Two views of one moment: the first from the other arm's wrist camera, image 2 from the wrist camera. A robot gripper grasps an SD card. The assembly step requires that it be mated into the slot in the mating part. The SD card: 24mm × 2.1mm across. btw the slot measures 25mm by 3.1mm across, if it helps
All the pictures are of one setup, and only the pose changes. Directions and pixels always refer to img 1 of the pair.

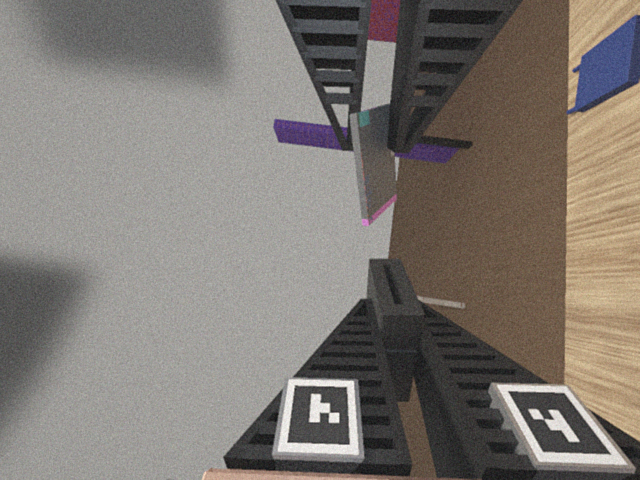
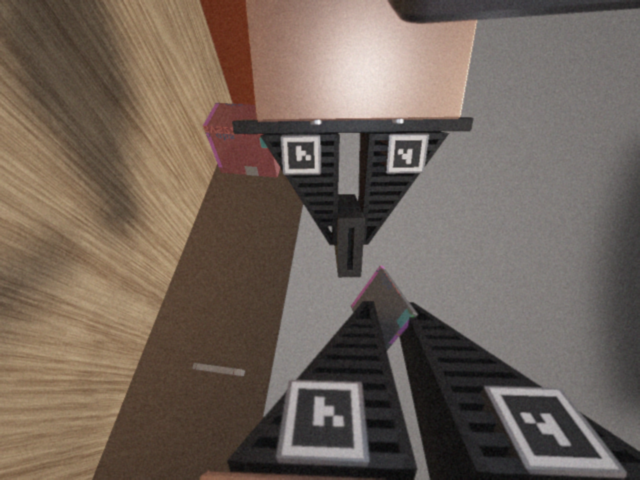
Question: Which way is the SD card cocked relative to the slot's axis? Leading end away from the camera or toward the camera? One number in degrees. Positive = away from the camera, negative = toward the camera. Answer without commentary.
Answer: +3

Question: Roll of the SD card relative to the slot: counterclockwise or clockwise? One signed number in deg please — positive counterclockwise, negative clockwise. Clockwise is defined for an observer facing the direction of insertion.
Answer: -32

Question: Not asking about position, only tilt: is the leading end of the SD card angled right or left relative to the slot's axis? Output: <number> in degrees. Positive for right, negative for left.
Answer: +9
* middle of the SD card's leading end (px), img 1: x=381, y=211
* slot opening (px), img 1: x=392, y=282
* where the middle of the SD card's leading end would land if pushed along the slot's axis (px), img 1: x=376, y=273
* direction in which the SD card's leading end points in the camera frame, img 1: [0.17, 0.89, 0.43]

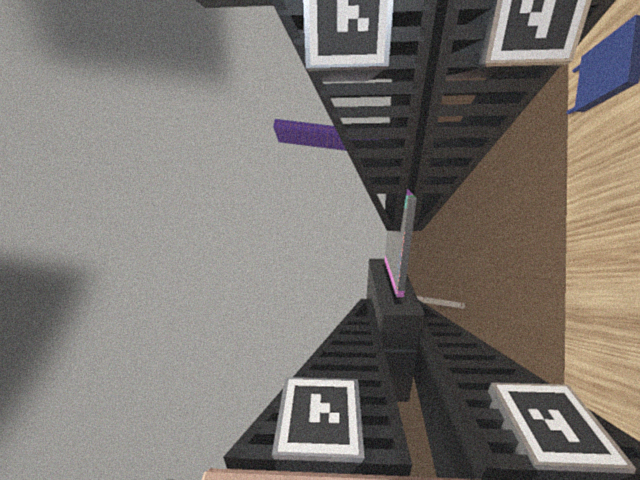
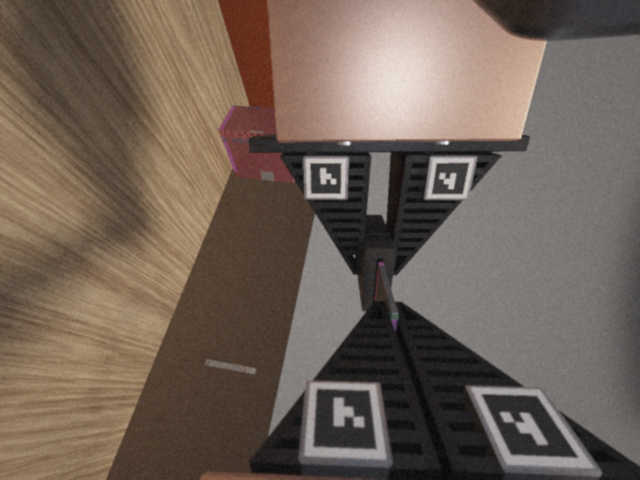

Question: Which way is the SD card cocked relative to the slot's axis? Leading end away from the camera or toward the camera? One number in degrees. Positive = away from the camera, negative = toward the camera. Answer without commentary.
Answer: 0

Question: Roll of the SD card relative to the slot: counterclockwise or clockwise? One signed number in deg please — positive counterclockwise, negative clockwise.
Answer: 0

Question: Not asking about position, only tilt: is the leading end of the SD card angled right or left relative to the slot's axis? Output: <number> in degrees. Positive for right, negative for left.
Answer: 0
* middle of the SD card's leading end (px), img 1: x=393, y=276
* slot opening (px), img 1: x=392, y=282
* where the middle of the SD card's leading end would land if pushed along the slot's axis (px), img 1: x=392, y=282
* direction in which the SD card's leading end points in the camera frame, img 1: [0.02, 0.91, 0.42]

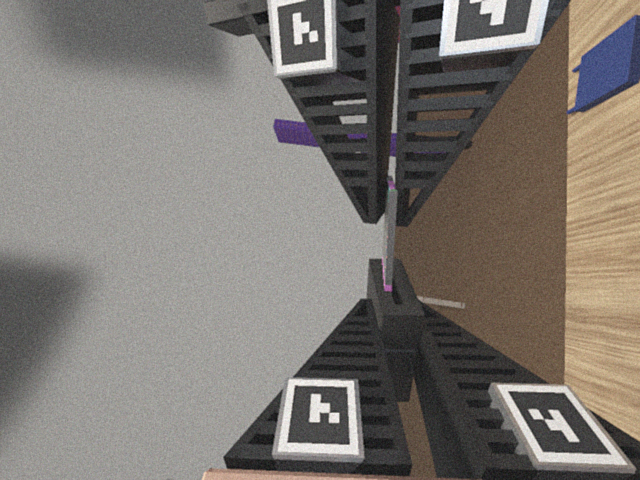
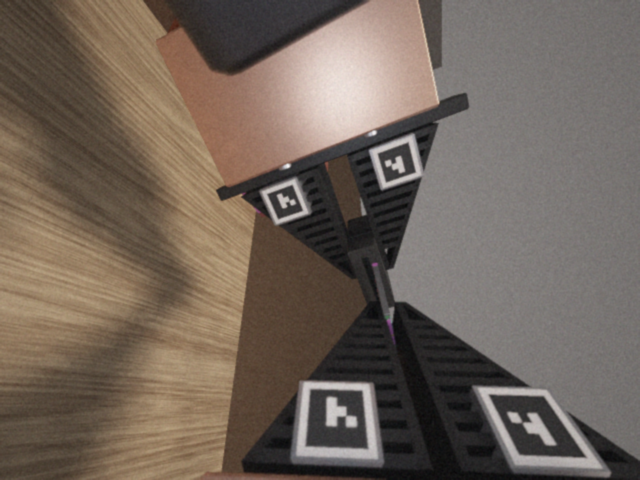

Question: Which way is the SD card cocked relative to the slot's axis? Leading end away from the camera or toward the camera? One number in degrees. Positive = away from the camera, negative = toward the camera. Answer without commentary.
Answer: -2

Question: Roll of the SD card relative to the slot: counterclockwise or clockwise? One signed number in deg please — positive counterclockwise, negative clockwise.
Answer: -7

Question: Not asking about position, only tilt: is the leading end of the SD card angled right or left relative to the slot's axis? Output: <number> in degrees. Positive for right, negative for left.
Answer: +2
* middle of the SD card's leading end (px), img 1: x=386, y=273
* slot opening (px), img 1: x=392, y=282
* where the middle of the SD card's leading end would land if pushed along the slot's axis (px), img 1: x=385, y=280
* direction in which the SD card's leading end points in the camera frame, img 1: [0.04, 0.92, 0.38]

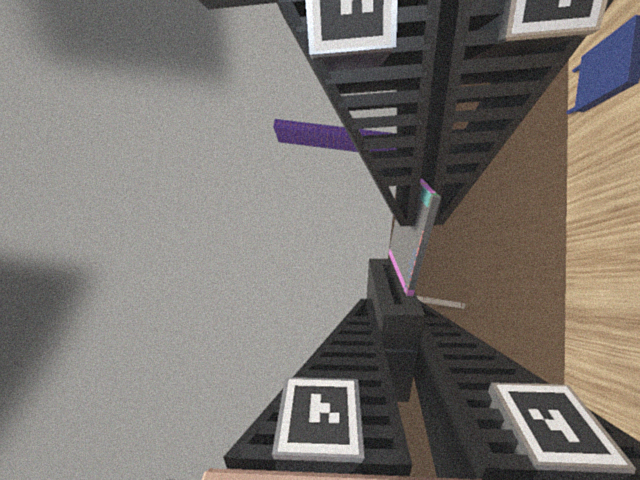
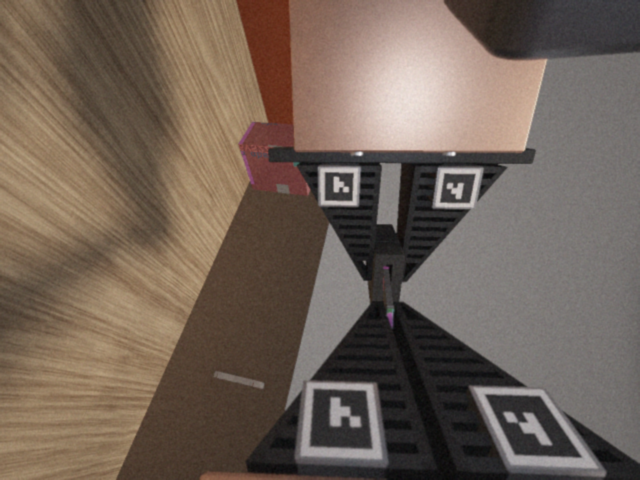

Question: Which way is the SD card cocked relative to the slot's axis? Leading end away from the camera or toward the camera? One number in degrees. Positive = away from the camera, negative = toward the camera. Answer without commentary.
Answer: +3

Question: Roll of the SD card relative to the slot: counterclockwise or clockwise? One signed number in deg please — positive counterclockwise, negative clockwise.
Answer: +3

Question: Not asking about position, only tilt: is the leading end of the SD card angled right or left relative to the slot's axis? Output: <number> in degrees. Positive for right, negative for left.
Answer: -5
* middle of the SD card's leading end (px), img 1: x=399, y=272
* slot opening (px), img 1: x=392, y=282
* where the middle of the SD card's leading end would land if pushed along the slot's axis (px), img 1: x=397, y=285
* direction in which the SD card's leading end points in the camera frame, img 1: [-0.06, 0.87, 0.50]

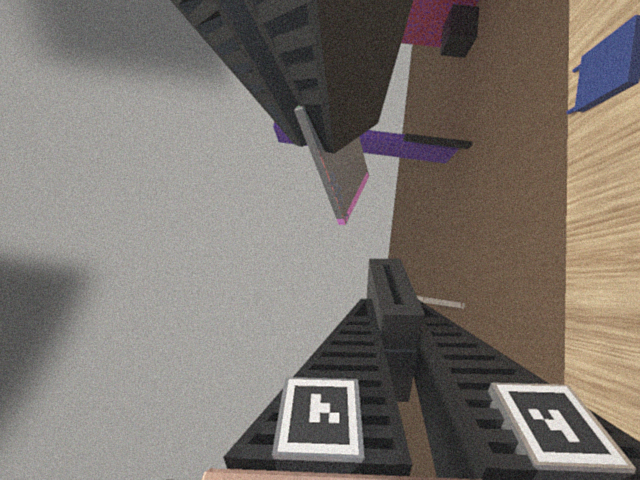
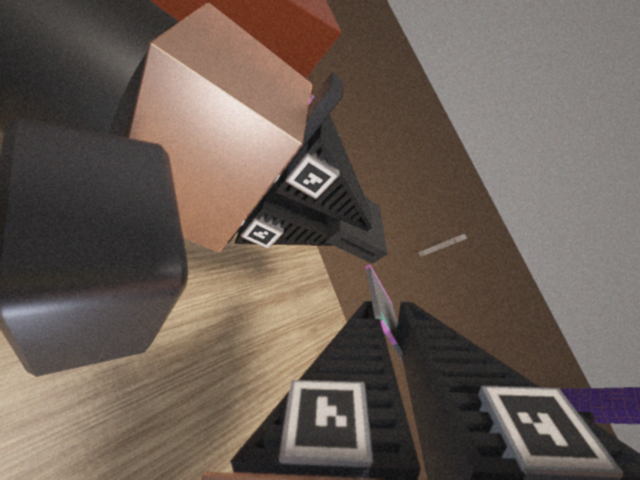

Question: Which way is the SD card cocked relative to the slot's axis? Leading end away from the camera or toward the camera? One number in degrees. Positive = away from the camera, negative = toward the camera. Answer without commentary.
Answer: +18

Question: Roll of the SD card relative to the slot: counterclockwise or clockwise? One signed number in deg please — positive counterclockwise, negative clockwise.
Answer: -24

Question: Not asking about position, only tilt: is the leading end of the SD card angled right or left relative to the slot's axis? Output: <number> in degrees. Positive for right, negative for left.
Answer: +15
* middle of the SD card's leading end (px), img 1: x=355, y=199
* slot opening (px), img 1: x=392, y=282
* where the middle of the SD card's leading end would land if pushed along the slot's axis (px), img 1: x=352, y=286
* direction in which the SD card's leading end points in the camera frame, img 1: [0.33, 0.72, 0.61]

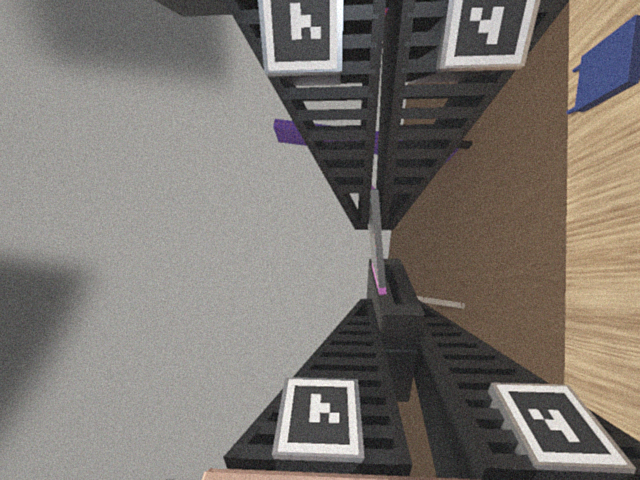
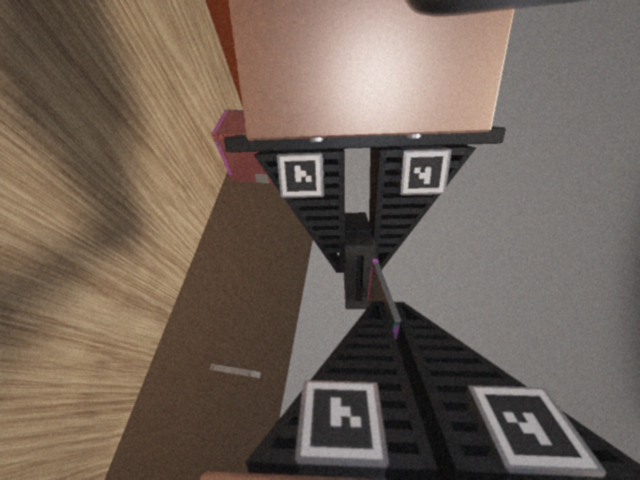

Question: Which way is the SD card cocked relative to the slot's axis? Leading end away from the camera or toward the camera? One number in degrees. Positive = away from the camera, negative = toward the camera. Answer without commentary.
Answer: -8

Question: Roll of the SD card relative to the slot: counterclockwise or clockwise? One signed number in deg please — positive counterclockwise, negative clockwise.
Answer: -2

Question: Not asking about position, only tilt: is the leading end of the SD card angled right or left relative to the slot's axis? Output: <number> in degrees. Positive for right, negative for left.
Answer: +9
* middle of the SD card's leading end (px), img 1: x=378, y=279
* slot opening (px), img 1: x=392, y=282
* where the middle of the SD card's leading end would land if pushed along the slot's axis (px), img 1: x=378, y=284
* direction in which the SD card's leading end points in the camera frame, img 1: [0.13, 0.96, 0.26]
